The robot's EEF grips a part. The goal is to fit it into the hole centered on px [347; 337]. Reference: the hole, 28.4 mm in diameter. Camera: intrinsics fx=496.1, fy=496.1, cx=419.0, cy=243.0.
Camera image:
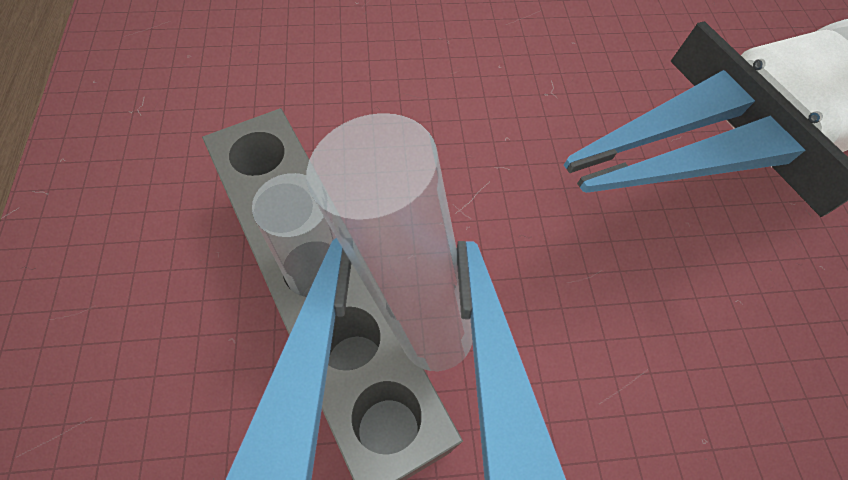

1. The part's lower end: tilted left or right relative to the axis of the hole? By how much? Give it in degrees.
right, 11 degrees
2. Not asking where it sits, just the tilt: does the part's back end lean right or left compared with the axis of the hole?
left
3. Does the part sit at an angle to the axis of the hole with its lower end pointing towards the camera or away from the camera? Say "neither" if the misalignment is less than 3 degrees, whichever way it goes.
towards
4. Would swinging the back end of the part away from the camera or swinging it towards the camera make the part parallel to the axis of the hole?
towards
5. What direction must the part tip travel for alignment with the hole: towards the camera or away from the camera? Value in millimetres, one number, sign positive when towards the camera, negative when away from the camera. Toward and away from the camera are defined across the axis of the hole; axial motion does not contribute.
-11
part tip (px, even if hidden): [437, 336]
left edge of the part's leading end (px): [405, 340]
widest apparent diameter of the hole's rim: 67 px
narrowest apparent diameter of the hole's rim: 62 px
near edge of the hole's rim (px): [348, 370]
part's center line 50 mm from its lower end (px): [415, 278]
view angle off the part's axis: 21 degrees
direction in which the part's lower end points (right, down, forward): [0.16, 0.50, 0.85]
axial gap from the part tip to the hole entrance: 29 mm
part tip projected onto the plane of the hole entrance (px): [432, 356]
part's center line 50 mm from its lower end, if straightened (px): [449, 286]
